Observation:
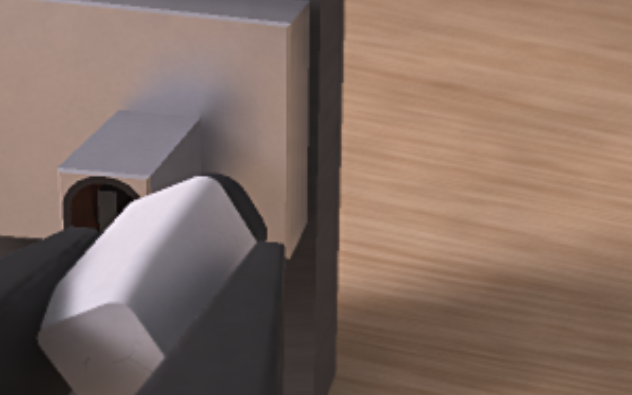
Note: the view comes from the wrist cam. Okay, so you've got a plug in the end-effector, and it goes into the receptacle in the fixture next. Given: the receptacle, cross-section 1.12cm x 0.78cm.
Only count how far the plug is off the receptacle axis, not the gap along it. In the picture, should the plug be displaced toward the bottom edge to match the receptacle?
Yes
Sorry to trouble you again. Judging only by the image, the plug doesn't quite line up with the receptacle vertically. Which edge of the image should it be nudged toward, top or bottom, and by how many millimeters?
Bottom, 8.4 mm
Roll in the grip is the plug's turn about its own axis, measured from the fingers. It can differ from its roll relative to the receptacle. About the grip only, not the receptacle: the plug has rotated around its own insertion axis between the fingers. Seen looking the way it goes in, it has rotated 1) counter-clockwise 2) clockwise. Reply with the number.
1
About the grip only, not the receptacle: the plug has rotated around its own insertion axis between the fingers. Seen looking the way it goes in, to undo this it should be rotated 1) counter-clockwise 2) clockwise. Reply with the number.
2
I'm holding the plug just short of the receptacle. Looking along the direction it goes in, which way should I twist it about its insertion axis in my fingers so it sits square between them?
Clockwise
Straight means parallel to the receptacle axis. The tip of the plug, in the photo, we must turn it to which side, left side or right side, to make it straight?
left
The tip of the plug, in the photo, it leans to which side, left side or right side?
right
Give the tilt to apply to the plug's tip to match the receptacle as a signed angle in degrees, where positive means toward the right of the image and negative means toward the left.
-2°
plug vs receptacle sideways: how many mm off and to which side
20.0 mm, right
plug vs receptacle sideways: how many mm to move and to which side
20.0 mm, left
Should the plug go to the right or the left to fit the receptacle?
It should go to the left.
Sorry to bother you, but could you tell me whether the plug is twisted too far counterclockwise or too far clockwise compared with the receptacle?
Counterclockwise
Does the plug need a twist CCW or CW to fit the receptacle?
It needs a 29° twist CW.
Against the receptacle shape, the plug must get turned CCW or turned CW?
CW
